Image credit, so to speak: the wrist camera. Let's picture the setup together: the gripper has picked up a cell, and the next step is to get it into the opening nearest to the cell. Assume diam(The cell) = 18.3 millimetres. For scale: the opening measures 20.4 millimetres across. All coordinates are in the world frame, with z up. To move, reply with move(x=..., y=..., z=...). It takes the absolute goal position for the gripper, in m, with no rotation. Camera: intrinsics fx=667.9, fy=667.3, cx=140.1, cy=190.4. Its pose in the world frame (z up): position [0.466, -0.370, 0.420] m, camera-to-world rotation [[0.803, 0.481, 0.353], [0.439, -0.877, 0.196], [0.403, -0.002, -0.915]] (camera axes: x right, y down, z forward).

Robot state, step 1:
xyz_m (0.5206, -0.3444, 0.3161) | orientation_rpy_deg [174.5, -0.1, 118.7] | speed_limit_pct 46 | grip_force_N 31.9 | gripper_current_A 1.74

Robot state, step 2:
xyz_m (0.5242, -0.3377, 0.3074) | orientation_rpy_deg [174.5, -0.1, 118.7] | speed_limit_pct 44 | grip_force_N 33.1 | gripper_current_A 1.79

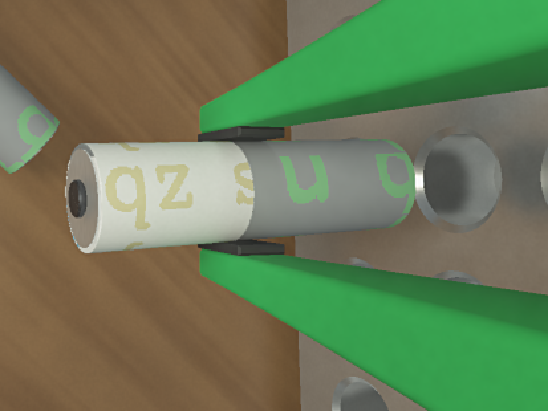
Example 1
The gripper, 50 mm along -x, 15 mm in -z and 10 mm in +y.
move(x=0.4742, y=-0.3277, z=0.2924)

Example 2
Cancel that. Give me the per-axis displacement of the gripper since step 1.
(0.0036, 0.0067, -0.0087)

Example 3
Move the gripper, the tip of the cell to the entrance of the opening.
move(x=0.5432, y=-0.3262, z=0.3055)
